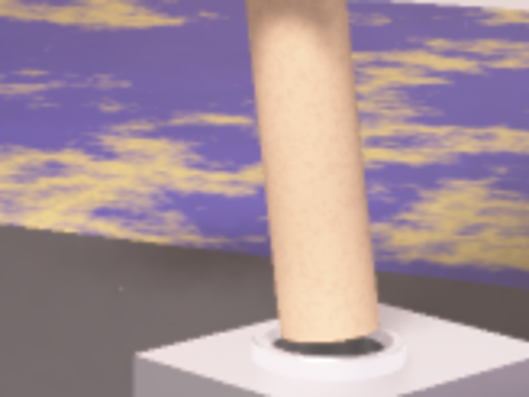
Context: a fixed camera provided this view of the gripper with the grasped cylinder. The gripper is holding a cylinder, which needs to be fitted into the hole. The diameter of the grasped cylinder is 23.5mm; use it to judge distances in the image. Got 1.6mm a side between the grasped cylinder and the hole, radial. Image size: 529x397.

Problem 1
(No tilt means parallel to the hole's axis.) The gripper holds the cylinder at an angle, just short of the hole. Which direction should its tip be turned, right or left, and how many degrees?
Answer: Left, 7 degrees
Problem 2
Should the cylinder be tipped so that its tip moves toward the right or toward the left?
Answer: Its tip should move toward the left.
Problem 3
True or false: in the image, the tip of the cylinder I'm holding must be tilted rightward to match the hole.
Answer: False
